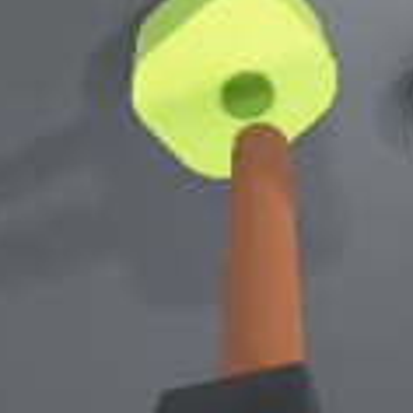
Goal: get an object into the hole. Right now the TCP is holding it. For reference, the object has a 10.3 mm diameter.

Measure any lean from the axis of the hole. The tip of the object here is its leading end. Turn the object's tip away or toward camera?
toward

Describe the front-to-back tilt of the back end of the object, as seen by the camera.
Leaning toward the camera

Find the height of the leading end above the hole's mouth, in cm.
2.58 cm

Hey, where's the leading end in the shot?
(260, 147)

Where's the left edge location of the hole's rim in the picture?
(221, 102)

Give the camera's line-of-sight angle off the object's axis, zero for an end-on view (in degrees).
23°

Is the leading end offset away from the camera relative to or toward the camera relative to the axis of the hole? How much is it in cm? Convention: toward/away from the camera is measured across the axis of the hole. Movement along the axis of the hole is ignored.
toward, 0.09 cm

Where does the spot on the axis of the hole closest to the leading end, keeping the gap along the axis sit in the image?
(256, 152)

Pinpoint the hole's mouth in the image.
(247, 98)

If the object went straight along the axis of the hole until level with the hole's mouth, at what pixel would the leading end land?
(251, 93)

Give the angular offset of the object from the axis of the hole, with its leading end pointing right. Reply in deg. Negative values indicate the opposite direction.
4

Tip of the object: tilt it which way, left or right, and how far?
4° to the left

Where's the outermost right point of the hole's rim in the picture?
(274, 93)

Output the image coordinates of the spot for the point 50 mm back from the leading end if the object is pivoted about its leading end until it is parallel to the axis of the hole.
(287, 301)

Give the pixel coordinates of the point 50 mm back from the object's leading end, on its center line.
(260, 291)
